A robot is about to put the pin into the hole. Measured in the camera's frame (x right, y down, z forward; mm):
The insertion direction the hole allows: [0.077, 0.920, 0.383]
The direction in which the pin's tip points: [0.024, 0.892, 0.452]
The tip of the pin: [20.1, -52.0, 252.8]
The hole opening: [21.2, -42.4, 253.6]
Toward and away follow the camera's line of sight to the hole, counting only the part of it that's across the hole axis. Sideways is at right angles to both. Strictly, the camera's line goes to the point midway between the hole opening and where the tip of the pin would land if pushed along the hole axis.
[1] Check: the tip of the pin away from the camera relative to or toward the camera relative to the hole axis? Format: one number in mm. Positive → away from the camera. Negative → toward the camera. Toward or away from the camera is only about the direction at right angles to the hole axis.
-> +3
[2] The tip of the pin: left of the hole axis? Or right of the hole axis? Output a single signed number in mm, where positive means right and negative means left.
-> -1
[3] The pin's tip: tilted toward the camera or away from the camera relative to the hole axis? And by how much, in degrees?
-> 4 deg away
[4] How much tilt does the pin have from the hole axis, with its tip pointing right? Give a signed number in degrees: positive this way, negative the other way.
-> -3
